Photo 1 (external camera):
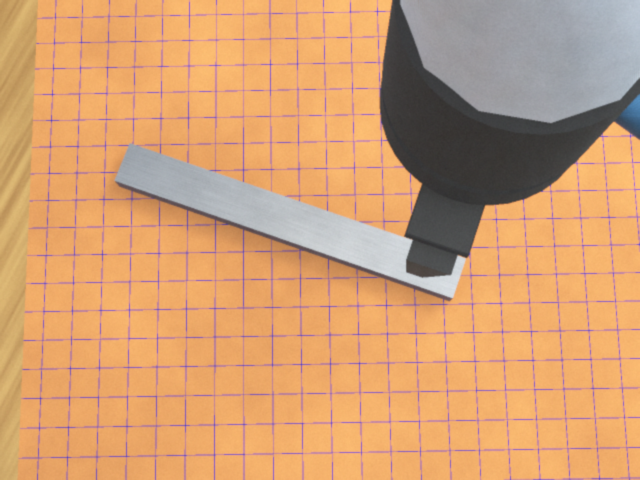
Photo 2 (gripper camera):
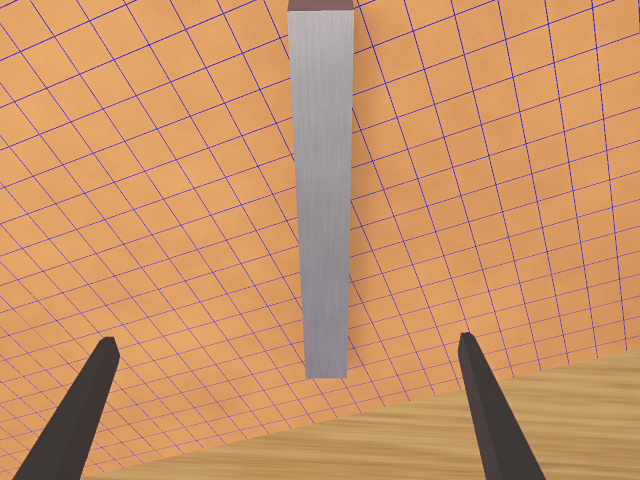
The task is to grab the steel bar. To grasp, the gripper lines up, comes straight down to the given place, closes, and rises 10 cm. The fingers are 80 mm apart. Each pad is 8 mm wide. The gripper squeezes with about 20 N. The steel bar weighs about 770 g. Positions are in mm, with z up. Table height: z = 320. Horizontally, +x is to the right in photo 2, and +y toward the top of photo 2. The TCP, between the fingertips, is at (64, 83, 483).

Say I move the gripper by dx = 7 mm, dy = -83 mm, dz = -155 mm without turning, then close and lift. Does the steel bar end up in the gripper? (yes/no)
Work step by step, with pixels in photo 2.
Open fingertips: (244, 230) and (393, 228)
Their height above the table: 8 mm
Way in: clear.
The fingers overlap it by 8 mm from their tips.
Width at the pads: 26 mm
Once gripped, the pads press on it head-on.
Weight: about 770 g
Center of mass: (324, 228), 1 mm horizontally from the middle of where it's gripped
The pads can hold that.
Answer: yes

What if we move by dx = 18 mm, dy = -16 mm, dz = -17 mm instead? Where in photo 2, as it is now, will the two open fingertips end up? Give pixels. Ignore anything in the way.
(211, 337) and (502, 333)

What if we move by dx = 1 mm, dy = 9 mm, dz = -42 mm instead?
(156, 212) and (439, 207)

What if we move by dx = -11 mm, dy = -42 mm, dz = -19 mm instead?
(129, 389) and (391, 386)

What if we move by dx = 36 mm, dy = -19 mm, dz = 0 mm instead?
(272, 396) and (588, 393)

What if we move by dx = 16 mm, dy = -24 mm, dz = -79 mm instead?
(236, 226) and (453, 223)

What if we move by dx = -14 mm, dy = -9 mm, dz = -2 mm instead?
(72, 363) and (396, 359)

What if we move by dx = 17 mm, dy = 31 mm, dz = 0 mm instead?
(169, 240) and (569, 234)
